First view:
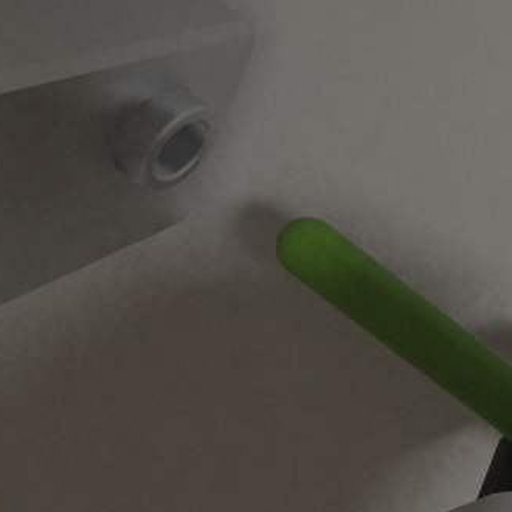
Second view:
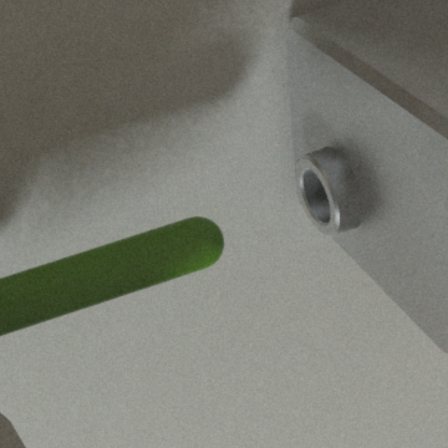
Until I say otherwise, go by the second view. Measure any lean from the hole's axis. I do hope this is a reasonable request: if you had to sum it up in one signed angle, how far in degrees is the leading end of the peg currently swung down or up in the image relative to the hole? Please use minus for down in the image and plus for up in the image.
-2.2°
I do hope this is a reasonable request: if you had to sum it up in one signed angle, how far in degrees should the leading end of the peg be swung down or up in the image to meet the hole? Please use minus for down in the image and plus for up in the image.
+2.2°
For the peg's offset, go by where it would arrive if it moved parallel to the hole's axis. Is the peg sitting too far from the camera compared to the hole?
No
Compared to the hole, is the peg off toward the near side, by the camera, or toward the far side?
Toward the near side, 0.6 mm.
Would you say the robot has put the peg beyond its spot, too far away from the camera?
No
